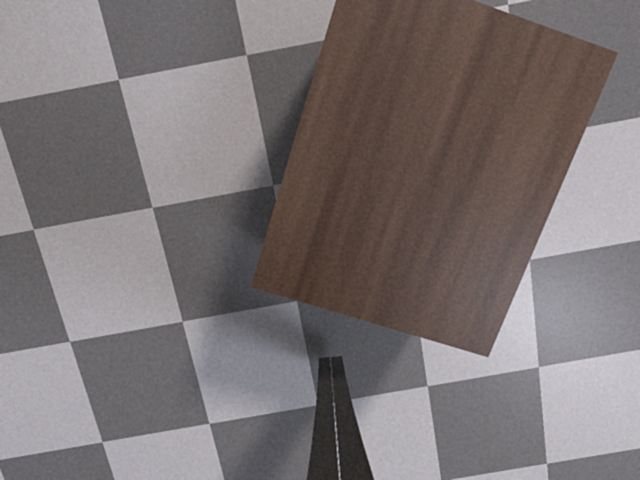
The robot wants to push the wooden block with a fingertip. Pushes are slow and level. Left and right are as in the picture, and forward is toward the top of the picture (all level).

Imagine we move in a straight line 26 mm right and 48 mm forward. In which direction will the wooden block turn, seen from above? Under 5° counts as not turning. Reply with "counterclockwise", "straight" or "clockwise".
counterclockwise

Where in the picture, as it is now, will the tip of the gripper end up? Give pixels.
(417, 217)

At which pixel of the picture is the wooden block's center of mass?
(404, 172)

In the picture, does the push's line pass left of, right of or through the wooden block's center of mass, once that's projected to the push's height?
Right of it

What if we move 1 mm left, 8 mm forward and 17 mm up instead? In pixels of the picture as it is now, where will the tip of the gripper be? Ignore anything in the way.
(329, 368)

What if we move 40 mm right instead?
(455, 364)
